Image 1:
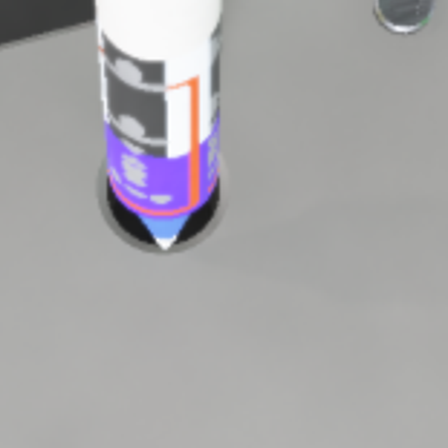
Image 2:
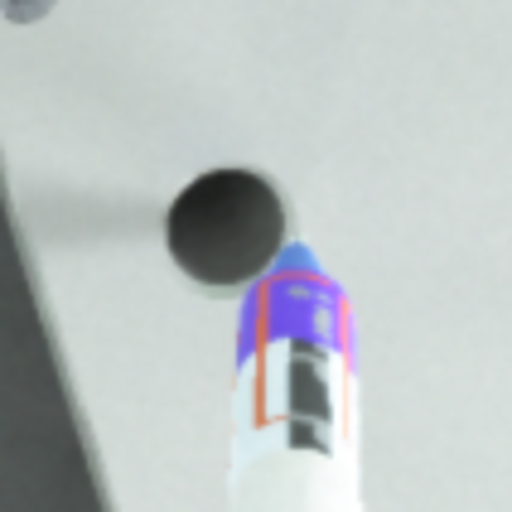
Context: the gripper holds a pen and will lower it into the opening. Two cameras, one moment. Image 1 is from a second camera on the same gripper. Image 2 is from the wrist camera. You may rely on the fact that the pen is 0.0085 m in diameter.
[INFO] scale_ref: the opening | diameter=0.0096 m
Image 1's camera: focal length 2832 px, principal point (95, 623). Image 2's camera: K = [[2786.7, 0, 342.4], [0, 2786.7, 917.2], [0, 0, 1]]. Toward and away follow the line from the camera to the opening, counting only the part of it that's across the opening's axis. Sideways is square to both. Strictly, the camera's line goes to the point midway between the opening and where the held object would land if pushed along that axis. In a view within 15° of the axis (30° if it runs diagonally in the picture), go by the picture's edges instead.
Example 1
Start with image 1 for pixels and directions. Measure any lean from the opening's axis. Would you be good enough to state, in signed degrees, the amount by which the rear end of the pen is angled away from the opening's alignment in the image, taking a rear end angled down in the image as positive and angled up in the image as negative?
-13.8°
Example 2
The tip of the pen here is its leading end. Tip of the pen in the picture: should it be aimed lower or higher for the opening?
higher
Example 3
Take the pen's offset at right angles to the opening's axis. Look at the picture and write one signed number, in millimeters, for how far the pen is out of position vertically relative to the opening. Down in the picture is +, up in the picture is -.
+5.0 mm
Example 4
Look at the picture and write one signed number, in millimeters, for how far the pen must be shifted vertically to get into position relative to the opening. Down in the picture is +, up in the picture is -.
-5.0 mm
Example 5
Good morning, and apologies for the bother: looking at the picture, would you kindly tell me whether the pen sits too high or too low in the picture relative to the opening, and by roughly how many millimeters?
Too low, by 5.0 mm
